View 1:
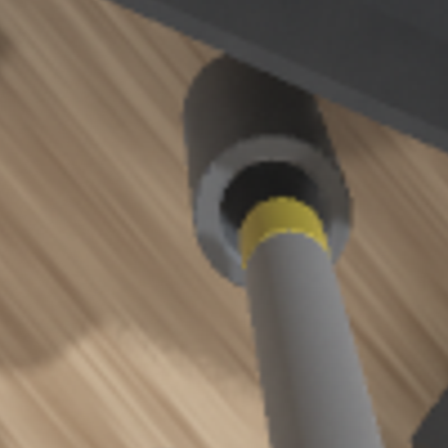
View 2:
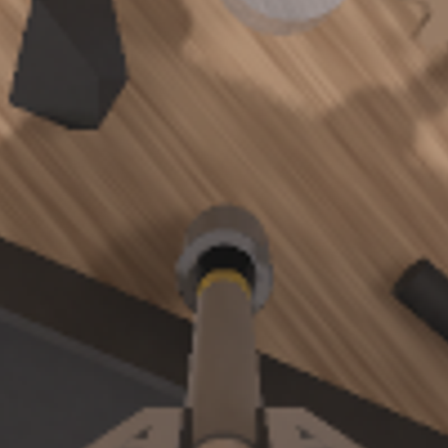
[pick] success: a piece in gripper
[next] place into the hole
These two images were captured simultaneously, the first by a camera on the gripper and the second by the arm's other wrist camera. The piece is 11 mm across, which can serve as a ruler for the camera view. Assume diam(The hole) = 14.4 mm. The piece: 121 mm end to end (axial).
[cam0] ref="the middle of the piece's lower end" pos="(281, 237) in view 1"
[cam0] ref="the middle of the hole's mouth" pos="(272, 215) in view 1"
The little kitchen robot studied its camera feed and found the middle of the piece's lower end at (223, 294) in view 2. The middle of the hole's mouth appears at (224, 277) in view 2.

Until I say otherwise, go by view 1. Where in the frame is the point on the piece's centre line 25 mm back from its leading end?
(299, 323)
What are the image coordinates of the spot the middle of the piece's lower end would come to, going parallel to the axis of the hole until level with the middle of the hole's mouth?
(273, 204)
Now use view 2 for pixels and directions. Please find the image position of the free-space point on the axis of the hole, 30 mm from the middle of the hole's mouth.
(223, 307)
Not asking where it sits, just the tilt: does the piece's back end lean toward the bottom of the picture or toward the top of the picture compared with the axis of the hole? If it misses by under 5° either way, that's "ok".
ok
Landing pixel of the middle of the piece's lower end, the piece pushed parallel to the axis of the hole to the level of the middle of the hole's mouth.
(224, 283)
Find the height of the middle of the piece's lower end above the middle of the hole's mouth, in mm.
11.3
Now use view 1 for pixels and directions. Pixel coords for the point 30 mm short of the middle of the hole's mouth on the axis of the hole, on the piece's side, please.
(294, 312)
